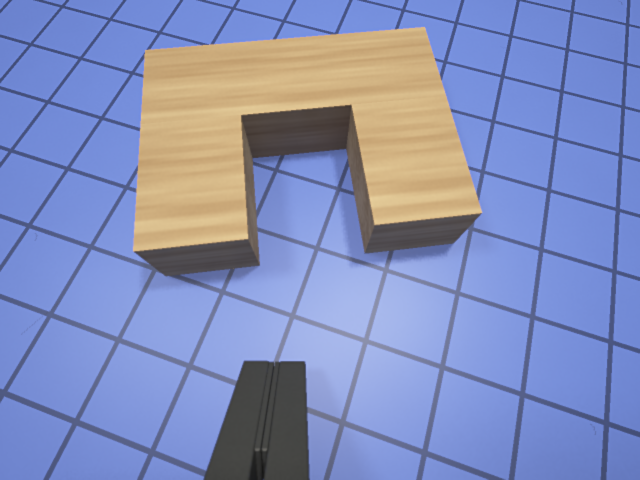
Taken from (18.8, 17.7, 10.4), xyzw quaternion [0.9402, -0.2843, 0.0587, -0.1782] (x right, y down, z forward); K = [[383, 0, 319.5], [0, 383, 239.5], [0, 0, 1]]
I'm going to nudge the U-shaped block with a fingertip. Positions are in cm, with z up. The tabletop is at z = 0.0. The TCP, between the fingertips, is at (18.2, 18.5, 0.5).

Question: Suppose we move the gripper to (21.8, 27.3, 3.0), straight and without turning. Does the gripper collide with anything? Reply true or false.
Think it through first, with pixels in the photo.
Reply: Path of the gripper's tip: (275, 377) to (214, 11)
Height above the table: 0.5 cm to 3.0 cm
After 2.8 cm, a finger hits the U-shaped block at (226, 246).
Answer: true

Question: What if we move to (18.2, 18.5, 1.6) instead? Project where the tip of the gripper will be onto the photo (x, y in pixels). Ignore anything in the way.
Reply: (270, 375)
